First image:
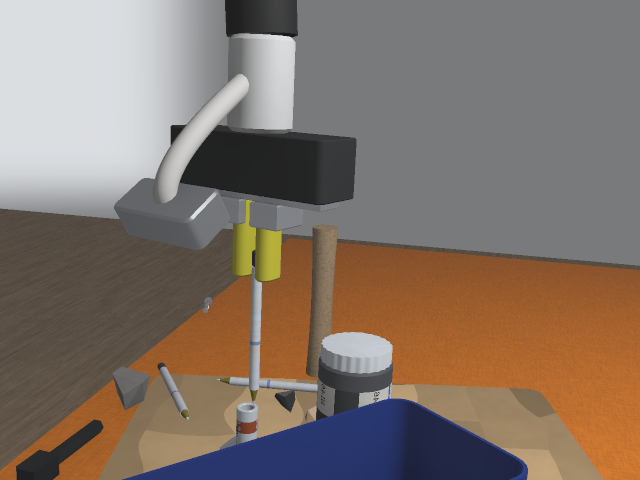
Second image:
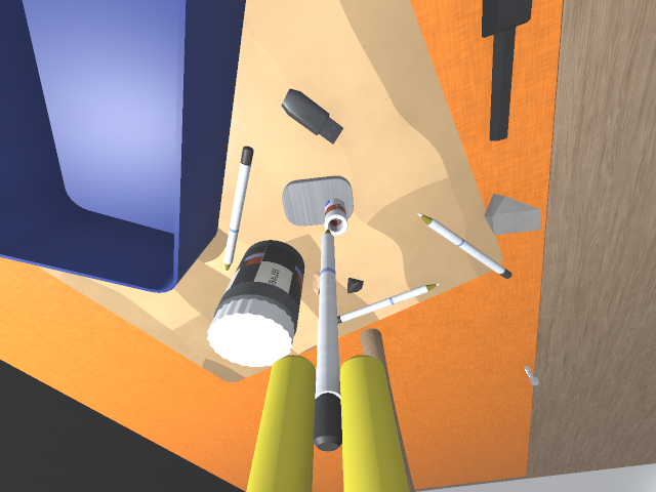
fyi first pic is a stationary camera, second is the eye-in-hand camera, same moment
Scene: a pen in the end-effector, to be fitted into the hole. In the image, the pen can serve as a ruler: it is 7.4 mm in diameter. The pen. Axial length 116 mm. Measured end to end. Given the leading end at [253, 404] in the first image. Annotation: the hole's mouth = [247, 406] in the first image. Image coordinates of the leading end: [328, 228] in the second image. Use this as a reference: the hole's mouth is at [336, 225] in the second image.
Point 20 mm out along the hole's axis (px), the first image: [247, 381]
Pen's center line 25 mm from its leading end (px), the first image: [254, 372]
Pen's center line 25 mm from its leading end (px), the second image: [328, 249]
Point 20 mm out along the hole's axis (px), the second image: [337, 241]
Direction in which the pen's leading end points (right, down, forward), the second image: [0.00, -0.53, 0.85]
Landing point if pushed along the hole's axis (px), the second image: [328, 226]
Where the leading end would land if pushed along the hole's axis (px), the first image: [253, 408]
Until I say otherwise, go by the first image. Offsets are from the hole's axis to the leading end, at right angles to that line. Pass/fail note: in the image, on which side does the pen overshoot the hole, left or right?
Right
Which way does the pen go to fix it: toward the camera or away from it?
Away from the camera, 3.2 mm.
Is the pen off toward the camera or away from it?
toward
